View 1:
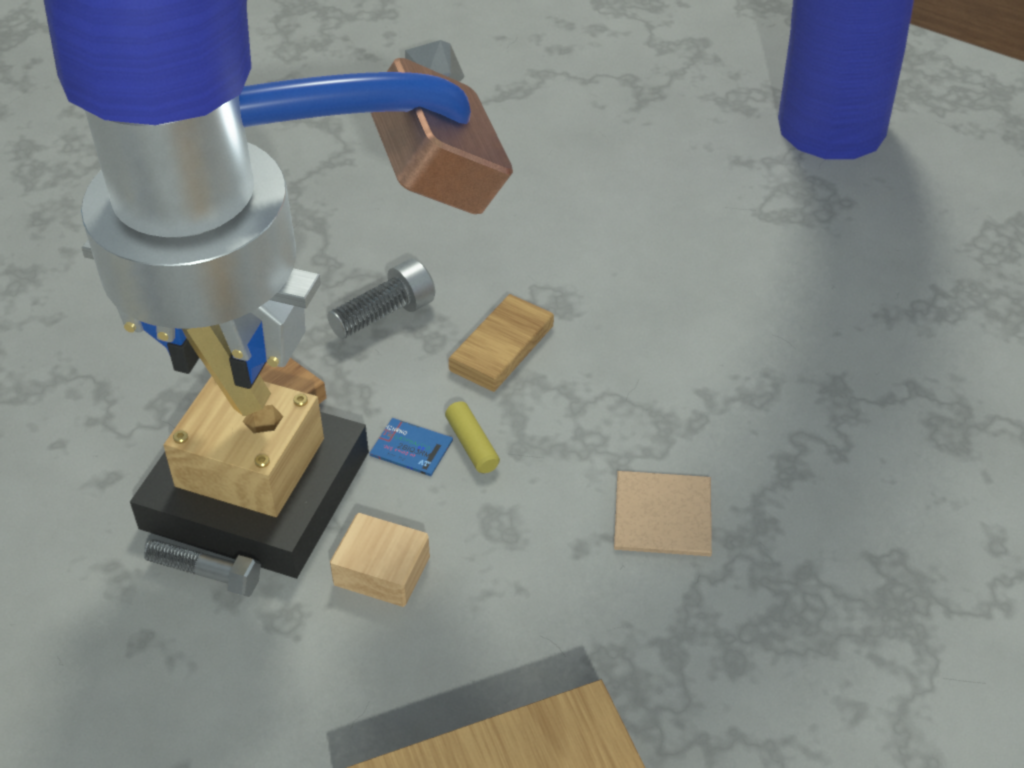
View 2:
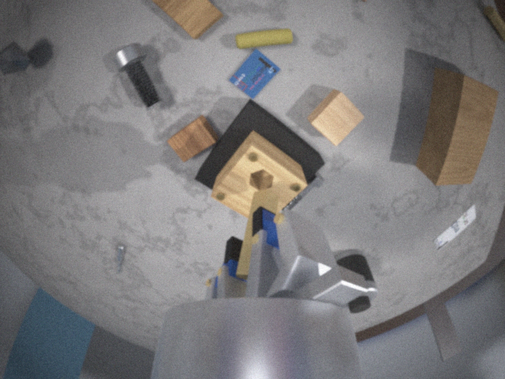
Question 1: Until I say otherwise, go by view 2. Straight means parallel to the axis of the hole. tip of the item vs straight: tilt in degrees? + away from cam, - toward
-17°

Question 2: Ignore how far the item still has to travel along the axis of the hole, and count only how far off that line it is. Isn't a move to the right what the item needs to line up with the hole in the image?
No

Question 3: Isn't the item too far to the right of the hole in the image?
Yes

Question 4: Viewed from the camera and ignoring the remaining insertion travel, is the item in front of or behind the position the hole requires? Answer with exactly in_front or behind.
behind

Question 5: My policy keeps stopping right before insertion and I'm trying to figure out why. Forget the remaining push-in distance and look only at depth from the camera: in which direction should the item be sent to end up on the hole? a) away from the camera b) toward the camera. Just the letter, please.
b

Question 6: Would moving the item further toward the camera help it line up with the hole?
Yes

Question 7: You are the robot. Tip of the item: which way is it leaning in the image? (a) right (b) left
a
